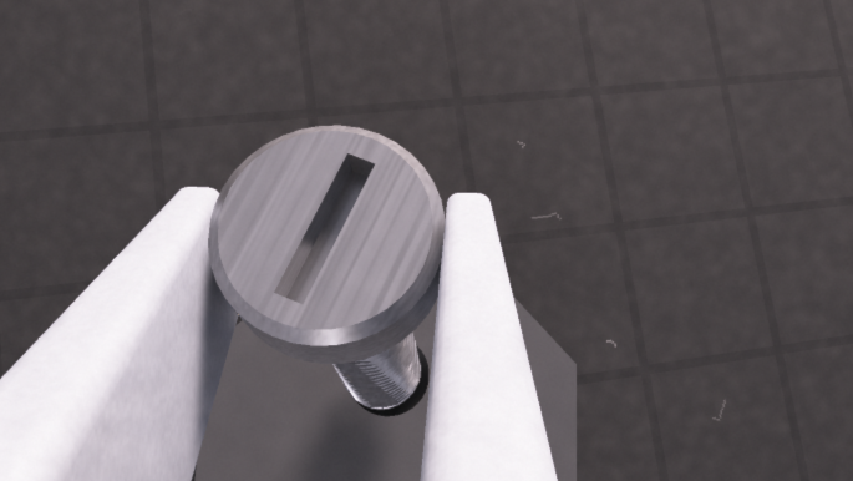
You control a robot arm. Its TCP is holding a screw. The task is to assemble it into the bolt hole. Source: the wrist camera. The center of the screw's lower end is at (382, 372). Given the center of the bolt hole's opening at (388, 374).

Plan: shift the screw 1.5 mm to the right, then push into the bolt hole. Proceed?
Not yet. Swing the screw's tail end 10° to the right and 8° toward the bottom of the picture, pivoting on its leading end. Then make that move, and guide it straight in.
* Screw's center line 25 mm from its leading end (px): (365, 329)
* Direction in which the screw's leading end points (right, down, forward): [-0.04, 0.37, 0.93]
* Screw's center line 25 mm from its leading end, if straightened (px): (397, 356)
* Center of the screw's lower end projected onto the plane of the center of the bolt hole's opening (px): (379, 375)
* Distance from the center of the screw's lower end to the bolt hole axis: 1.5 mm
